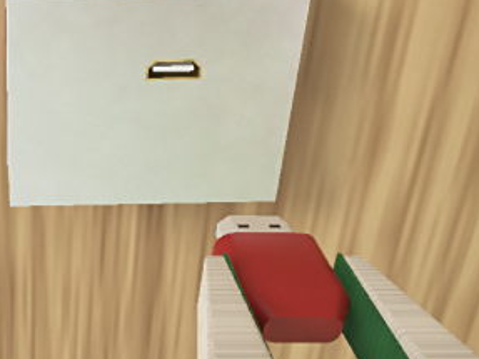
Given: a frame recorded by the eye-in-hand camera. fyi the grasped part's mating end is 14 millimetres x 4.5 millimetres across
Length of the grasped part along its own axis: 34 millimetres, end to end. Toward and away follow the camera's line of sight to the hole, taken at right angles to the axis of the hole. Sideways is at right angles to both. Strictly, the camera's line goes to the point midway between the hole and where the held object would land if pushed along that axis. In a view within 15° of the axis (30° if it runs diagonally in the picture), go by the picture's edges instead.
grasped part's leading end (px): (251, 224)
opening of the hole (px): (174, 69)
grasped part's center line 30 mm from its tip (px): (295, 316)
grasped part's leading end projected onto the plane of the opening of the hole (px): (177, 79)
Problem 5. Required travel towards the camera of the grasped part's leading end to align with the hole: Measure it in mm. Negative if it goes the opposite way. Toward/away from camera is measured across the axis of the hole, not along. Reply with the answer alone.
3.2
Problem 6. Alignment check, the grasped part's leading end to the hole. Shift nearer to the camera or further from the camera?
nearer
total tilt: 0.7°
